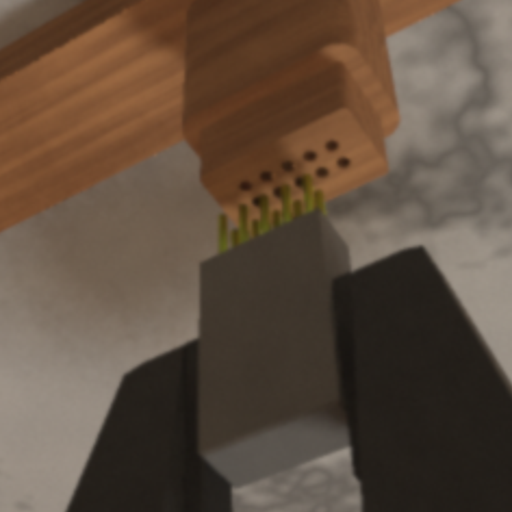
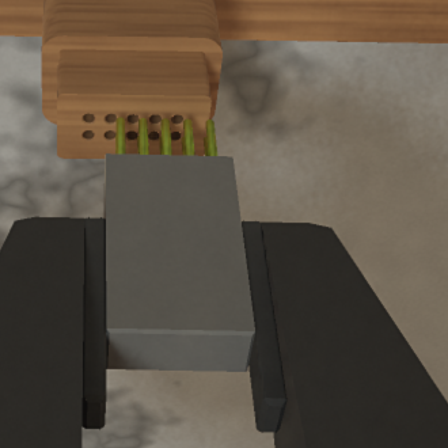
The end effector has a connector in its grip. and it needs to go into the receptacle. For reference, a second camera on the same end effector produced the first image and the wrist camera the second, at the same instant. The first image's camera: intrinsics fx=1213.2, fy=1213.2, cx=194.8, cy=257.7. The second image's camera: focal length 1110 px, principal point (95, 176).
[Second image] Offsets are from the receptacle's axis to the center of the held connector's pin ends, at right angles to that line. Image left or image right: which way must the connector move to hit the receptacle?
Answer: Image left
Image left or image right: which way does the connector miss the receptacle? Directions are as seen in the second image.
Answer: Image right
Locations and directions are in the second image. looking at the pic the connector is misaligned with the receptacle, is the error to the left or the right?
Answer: to the right
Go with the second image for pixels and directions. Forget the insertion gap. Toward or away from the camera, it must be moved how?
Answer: Away from the camera
